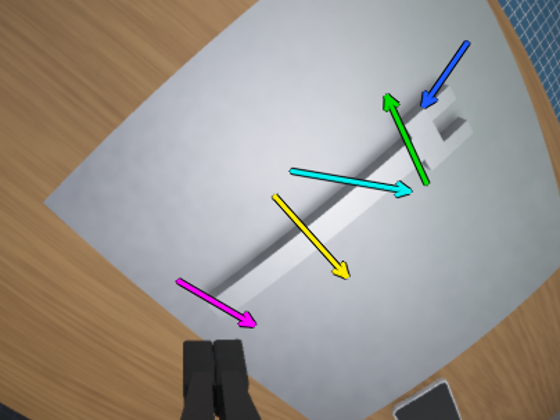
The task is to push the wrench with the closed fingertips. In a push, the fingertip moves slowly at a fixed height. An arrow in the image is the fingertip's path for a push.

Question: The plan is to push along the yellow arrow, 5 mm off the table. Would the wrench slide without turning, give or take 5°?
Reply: No.
